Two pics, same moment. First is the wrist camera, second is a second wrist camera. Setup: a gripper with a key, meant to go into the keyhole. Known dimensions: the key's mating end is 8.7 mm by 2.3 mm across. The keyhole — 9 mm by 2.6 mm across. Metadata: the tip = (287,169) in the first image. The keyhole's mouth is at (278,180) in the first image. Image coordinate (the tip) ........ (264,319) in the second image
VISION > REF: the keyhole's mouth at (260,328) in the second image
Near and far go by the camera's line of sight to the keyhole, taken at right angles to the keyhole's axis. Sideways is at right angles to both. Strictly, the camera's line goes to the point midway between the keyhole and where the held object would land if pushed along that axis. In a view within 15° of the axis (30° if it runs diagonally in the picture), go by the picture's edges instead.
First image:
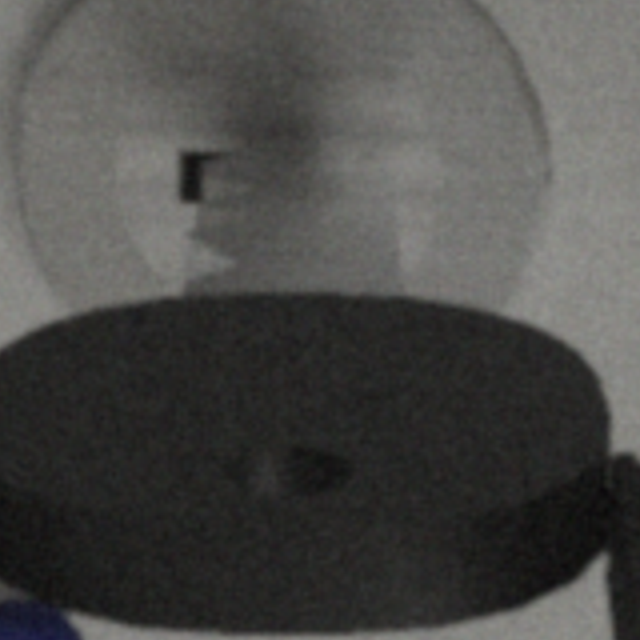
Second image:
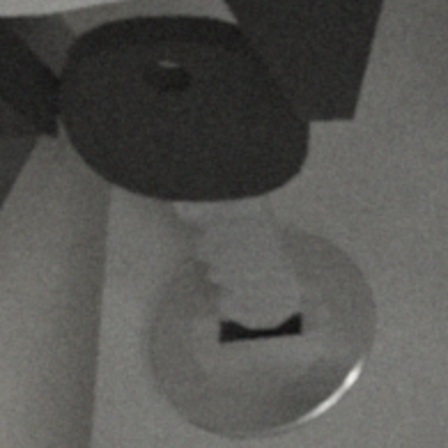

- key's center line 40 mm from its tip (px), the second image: (164,53)
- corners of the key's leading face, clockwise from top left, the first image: (258,144), (317,144), (317,194), (258,194)
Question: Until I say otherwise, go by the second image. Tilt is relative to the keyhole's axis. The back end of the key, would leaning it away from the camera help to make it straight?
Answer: No
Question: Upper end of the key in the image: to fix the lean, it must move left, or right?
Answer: left
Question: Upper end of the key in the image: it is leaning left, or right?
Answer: right
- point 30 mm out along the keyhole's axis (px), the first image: (194,574)
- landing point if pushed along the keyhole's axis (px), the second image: (265,321)
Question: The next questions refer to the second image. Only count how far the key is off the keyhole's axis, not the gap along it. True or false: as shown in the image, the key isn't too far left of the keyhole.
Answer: True
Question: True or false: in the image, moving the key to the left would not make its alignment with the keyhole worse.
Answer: True
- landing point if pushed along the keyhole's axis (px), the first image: (288,164)
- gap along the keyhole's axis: 0.5 mm
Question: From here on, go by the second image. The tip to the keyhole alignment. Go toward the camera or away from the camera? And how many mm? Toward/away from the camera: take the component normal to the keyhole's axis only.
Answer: toward, 0.4 mm
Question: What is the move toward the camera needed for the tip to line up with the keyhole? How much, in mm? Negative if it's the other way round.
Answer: 0.4
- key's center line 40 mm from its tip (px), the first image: (287,541)
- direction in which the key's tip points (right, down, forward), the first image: [0.00, -0.10, 1.00]
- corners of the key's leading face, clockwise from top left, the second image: (252,311), (277,309), (275,327), (250,328)
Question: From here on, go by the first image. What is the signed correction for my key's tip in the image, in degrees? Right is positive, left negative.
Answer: 3°
